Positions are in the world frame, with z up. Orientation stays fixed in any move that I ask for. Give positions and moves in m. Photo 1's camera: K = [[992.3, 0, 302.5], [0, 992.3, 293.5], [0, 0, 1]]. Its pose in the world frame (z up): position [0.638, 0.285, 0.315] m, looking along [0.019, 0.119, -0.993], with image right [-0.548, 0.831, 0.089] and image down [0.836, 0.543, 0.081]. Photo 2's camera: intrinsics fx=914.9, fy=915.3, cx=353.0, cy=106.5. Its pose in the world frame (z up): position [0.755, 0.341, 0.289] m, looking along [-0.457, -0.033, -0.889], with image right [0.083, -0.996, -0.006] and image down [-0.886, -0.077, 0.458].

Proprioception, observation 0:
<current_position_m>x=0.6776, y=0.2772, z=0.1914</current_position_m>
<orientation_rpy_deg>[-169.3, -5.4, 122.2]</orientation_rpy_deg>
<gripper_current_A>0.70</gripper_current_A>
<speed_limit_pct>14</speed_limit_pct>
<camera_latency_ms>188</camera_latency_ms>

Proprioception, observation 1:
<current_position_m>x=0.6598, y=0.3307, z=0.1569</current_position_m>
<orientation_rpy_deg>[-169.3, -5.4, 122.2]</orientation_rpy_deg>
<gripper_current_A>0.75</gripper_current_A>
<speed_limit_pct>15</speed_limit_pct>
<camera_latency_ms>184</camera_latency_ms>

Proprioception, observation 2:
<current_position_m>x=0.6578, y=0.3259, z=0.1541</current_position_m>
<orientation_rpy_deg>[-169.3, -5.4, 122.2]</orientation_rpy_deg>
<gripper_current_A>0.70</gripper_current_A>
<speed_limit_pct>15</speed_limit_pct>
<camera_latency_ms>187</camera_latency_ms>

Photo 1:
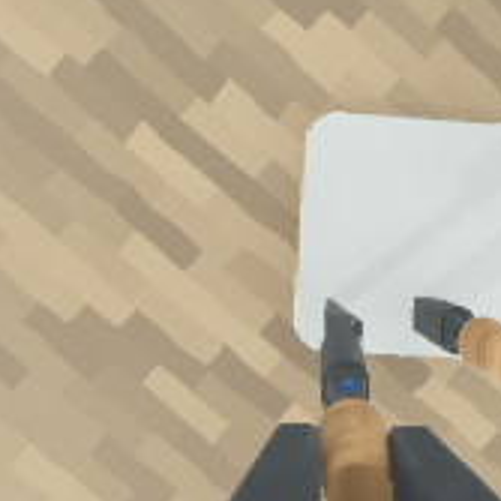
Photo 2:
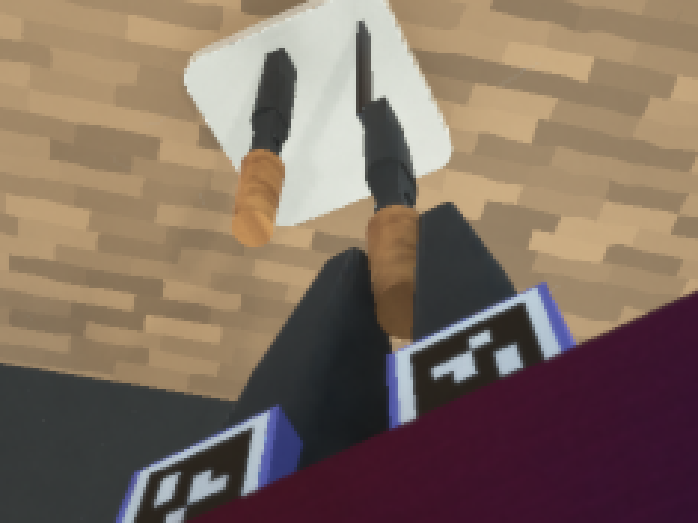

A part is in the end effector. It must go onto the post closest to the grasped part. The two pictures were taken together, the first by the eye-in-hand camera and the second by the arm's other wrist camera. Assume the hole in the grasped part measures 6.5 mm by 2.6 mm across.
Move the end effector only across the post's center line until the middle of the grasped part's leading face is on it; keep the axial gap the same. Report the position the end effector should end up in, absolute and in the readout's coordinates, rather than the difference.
x=0.6549, y=0.3303, z=0.1541
